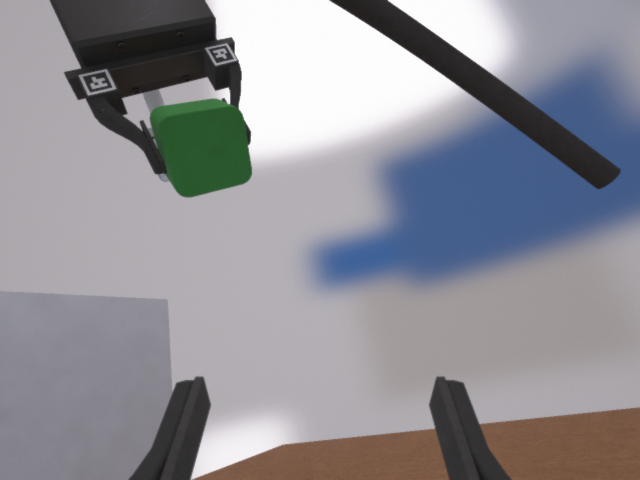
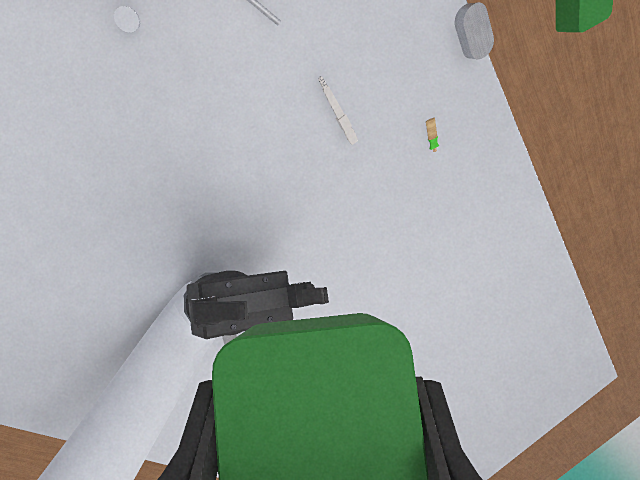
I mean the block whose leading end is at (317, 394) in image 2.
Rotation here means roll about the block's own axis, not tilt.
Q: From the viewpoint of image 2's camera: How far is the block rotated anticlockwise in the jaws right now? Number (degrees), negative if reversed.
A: 6
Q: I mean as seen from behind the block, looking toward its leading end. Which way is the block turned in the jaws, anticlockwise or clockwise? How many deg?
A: anticlockwise, 6 degrees
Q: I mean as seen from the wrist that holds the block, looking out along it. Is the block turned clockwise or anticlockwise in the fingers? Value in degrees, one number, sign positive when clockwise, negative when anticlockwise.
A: -6
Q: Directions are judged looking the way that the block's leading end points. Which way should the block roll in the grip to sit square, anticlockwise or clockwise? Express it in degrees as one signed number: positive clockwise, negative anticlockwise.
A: 6
